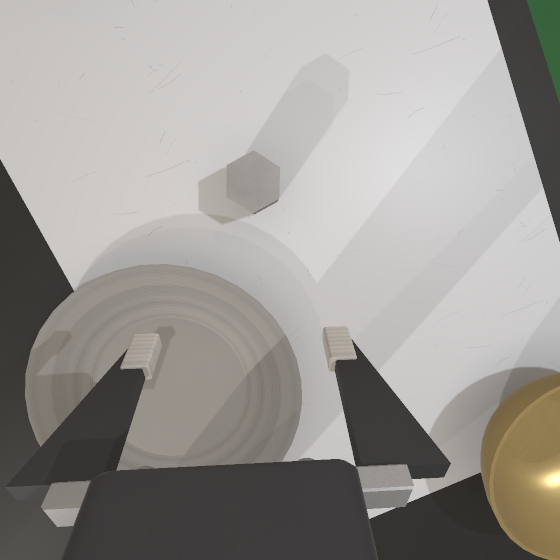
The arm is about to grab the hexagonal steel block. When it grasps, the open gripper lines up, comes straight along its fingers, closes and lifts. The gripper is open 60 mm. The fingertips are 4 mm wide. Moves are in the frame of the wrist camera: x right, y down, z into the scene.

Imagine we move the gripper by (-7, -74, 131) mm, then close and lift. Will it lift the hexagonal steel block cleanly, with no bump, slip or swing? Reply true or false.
false

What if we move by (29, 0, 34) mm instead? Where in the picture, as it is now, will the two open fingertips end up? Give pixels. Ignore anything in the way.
(247, 327) and (374, 322)

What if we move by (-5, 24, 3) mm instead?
(151, 401) and (309, 394)
